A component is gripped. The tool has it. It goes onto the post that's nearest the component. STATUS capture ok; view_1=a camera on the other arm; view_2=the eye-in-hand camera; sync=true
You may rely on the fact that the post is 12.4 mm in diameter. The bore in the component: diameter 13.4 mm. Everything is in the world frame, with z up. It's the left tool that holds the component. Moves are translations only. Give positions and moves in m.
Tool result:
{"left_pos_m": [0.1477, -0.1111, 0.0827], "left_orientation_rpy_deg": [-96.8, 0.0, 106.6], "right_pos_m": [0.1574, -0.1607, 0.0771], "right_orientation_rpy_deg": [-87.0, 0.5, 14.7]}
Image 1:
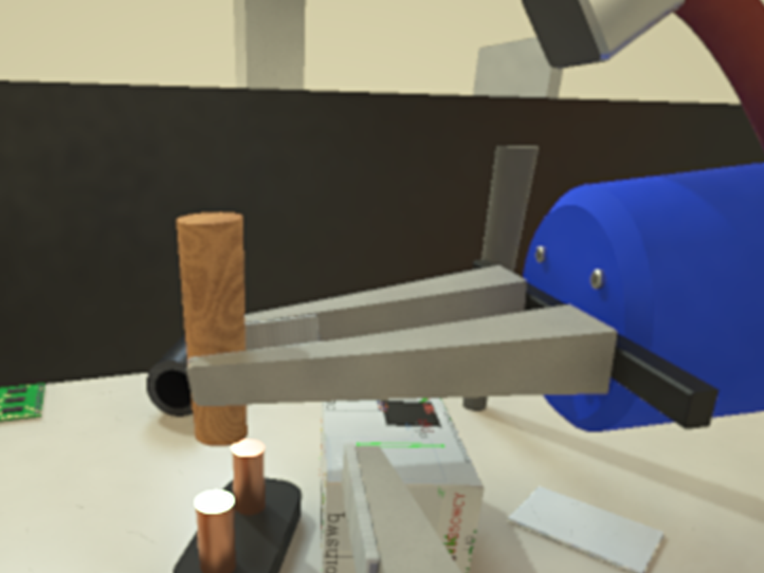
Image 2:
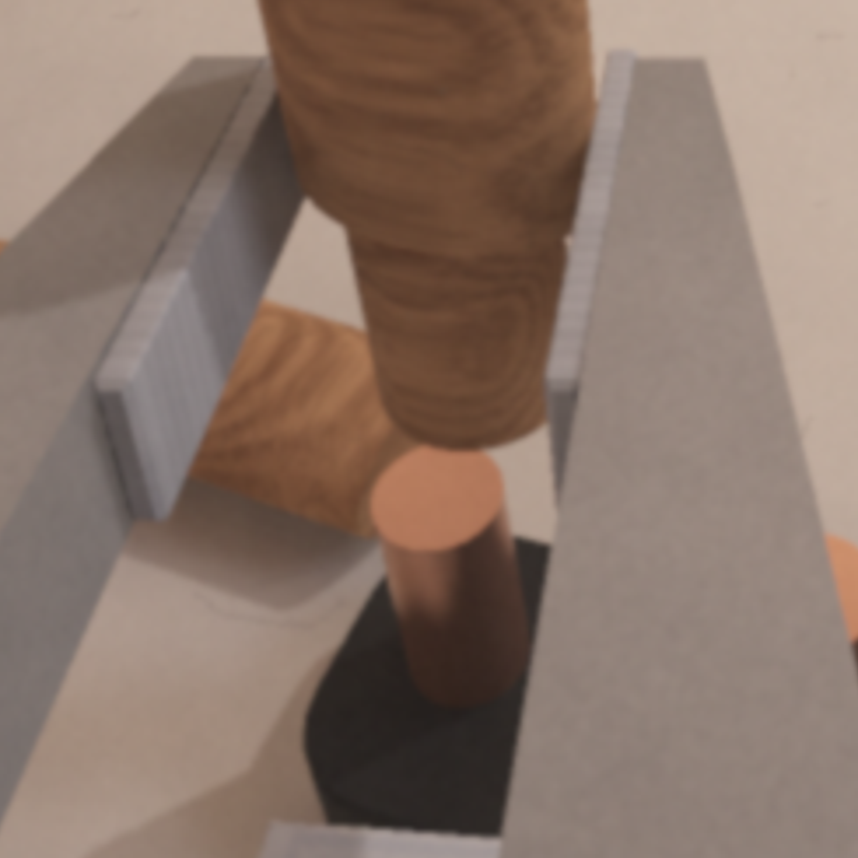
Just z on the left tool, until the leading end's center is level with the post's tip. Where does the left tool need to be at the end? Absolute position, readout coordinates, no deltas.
[0.1477, -0.1111, 0.0621]
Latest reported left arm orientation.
[-96.8, 0.0, 106.6]
